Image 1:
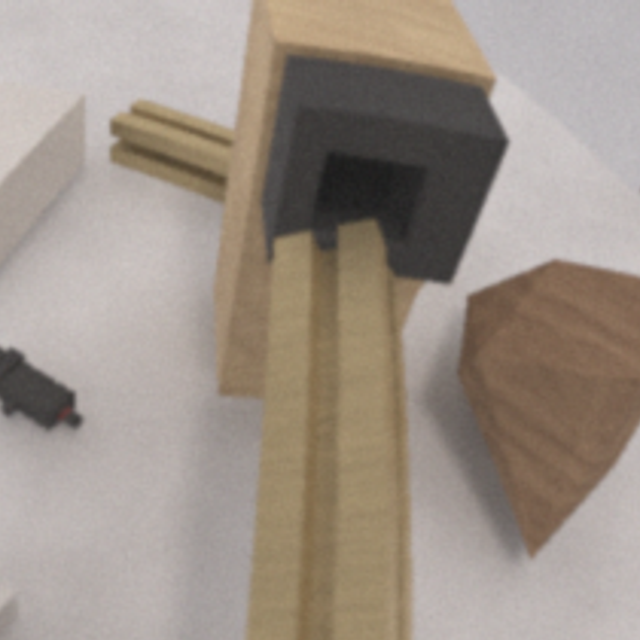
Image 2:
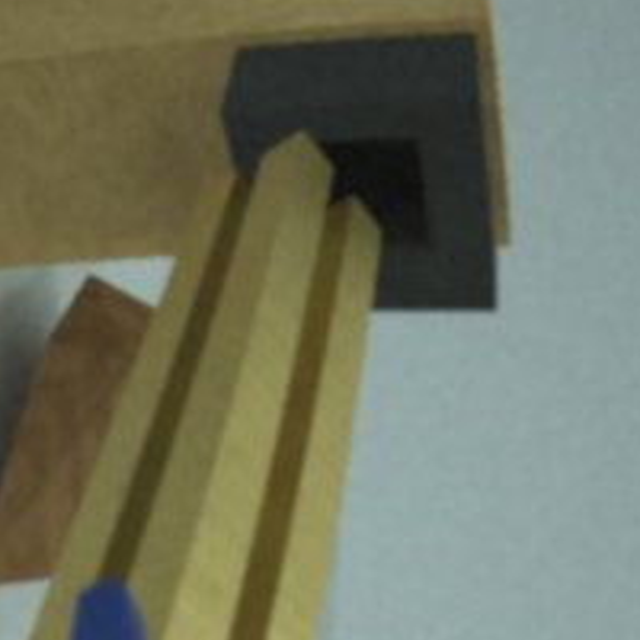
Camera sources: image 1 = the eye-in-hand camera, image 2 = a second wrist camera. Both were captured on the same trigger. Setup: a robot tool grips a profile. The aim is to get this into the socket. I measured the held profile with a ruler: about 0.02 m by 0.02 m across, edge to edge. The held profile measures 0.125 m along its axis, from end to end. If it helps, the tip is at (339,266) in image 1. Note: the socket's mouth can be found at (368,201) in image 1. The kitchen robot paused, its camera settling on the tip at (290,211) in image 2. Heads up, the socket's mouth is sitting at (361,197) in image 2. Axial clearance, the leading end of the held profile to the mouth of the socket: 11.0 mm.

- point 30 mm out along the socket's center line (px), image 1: (391,299)
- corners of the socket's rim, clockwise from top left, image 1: (327,154), (429,169), (404,245), (309,232)
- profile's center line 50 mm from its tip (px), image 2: (240,404)
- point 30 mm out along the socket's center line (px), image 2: (347,314)
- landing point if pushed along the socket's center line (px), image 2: (297,172)
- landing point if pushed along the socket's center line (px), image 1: (332,233)
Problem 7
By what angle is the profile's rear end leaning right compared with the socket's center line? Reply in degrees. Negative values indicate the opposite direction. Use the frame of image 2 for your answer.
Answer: -1
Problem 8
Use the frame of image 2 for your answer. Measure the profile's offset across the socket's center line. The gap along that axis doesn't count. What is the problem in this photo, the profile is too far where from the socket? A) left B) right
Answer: A
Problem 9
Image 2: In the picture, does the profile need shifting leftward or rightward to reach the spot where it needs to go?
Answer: It needs shifting rightward.
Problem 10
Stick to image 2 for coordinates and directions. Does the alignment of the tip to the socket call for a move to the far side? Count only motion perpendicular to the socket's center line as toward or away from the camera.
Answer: yes
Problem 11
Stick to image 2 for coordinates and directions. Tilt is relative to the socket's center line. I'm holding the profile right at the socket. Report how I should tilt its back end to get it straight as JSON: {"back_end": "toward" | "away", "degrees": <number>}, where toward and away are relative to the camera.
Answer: {"back_end": "away", "degrees": 6}
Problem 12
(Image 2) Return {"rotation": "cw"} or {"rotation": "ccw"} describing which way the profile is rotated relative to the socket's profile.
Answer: {"rotation": "ccw"}
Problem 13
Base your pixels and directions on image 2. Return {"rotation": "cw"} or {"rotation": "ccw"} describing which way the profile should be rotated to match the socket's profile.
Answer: {"rotation": "cw"}
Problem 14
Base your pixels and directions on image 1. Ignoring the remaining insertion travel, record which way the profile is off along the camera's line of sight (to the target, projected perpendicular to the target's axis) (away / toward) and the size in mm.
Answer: Away, 6.9 mm
